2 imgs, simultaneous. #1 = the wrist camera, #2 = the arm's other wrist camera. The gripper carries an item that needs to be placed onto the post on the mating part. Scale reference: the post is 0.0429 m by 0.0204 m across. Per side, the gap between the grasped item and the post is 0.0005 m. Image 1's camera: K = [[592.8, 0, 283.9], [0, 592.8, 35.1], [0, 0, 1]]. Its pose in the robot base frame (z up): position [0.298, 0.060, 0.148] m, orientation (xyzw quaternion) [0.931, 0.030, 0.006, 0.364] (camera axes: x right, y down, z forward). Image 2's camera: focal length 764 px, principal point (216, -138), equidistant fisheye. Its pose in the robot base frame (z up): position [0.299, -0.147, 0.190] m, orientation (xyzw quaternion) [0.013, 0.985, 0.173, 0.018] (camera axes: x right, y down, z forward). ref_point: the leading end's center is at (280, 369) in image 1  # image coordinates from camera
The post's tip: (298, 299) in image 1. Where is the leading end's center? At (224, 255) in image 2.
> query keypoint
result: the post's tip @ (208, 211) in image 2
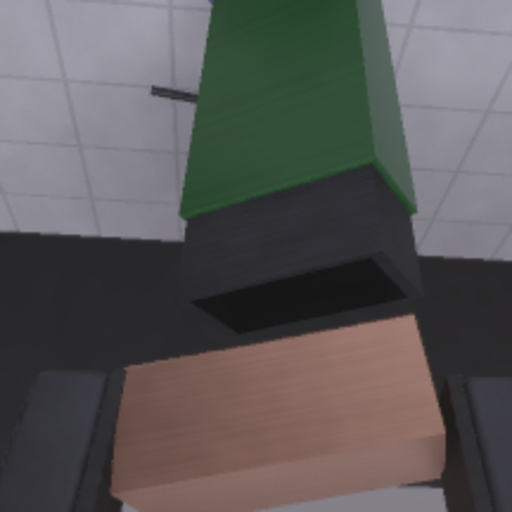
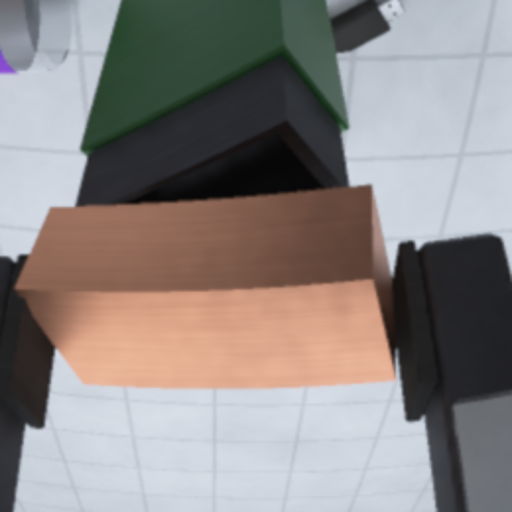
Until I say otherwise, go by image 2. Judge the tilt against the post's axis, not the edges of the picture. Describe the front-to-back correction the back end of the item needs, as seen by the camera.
Leaning toward the camera
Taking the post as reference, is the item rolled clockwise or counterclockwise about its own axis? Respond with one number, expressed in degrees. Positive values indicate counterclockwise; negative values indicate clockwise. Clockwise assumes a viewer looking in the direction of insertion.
-19.3
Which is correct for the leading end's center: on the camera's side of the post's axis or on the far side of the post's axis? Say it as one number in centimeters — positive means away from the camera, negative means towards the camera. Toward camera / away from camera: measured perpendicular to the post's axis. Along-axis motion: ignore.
-0.22
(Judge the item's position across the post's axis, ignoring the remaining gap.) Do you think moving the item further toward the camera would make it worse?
Yes
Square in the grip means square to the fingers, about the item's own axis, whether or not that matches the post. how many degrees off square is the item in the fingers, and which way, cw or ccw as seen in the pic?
10.0° ccw
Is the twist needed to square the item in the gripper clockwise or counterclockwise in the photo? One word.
clockwise
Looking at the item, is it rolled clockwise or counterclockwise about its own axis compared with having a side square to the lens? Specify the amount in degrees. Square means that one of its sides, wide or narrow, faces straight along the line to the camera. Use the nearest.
counterclockwise, 21.3 degrees
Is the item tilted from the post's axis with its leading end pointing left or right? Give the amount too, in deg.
right, 6.7 degrees
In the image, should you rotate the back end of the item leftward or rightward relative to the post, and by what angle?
Rightward, 6.7°
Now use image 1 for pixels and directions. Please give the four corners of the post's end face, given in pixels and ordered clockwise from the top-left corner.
(174, 301), (382, 250), (424, 297), (231, 338)
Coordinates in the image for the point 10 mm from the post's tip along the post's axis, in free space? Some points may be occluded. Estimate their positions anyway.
(298, 356)
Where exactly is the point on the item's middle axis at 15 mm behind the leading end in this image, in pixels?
(290, 470)
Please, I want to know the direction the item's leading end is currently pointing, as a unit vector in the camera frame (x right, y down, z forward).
[-0.11, -0.65, 0.75]
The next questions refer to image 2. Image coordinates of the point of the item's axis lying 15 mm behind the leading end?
(209, 334)
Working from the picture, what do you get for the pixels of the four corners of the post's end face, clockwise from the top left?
(71, 219), (286, 119), (351, 196), (143, 283)
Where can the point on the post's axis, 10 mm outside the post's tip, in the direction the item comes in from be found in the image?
(205, 256)
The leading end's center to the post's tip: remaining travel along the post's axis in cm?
1.15 cm
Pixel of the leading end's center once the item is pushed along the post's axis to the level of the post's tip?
(226, 203)
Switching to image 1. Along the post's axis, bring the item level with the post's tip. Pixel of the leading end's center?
(281, 303)
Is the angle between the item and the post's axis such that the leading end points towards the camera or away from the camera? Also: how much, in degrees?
away, 1.5 degrees
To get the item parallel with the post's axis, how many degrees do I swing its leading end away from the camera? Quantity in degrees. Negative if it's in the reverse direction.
-1.5
